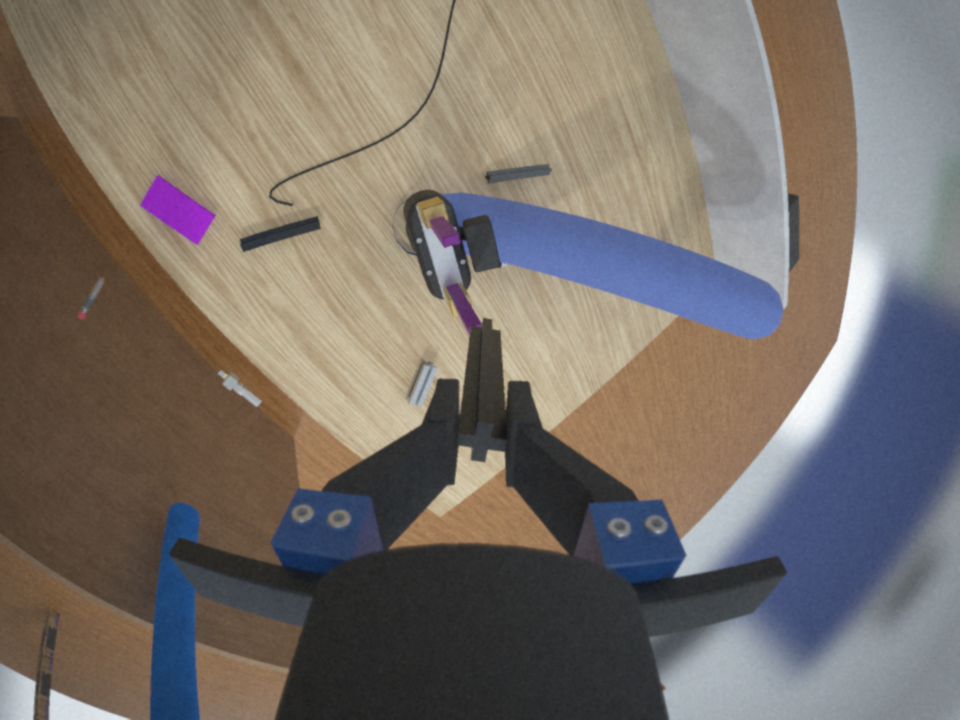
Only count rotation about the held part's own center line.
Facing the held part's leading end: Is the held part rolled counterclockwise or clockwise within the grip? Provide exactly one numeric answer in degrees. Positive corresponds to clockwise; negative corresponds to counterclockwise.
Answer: -8
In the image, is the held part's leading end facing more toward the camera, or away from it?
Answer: Away
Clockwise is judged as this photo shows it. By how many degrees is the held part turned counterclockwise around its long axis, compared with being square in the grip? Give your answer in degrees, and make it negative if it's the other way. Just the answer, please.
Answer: -8
